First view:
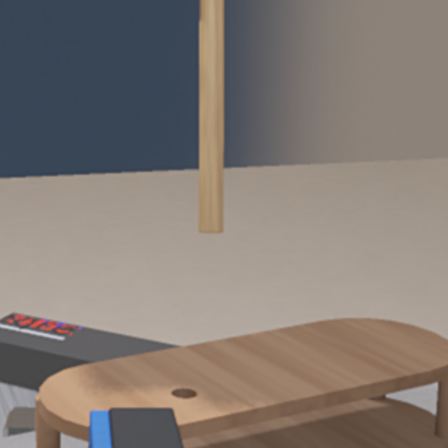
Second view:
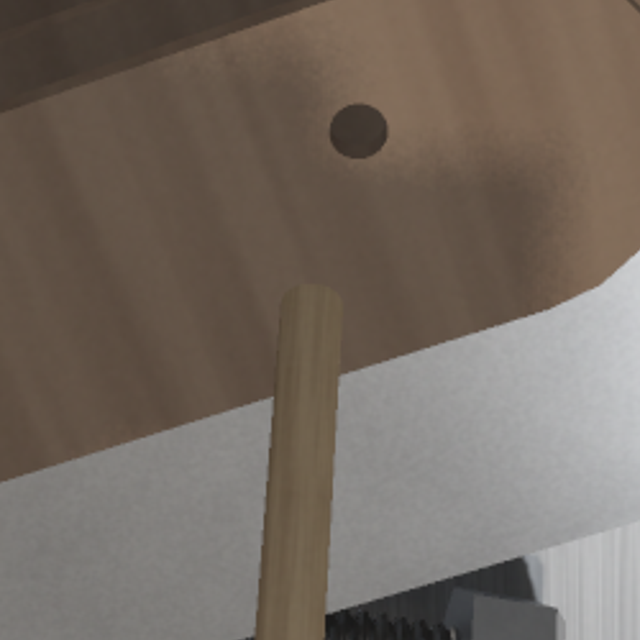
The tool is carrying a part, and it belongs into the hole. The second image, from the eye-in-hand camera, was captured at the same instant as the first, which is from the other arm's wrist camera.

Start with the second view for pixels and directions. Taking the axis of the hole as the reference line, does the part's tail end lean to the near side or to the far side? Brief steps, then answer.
Leading end at (311, 305)
20 mm back along its center line: (297, 516)
If it were straight, that would be at (317, 438)
The difference has a component of 85.3 px to the far side
At about 12.64 px/mm, that's 85.3 / 12.64 = 6.7 mm
Its tail end leans asin(6.7 / 20) = 20° that way, so its leading end points to the near side
Answer: Far side
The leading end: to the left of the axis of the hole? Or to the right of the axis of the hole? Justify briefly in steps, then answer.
Leading end at (311, 305), hole at (358, 131)
Gap along the axis ≈ 32.2 mm
Pushed straight in, it lands at (304, 137)
Its miss has a component of 54.3 px left
Scale that way ≈ 11.65 px/mm
Offset = 54.3 / 11.65 = 4.7 mm
Answer: Left
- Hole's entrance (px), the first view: (184, 393)
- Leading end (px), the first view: (211, 232)
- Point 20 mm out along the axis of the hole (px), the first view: (186, 295)
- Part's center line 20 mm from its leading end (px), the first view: (211, 128)
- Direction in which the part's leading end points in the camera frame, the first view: [-0.02, 0.99, -0.13]
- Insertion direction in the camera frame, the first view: [0.01, 0.97, 0.22]
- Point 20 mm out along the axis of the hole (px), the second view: (367, 229)
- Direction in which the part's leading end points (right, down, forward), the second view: [0.06, -0.77, 0.63]
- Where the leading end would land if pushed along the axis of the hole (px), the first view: (207, 391)
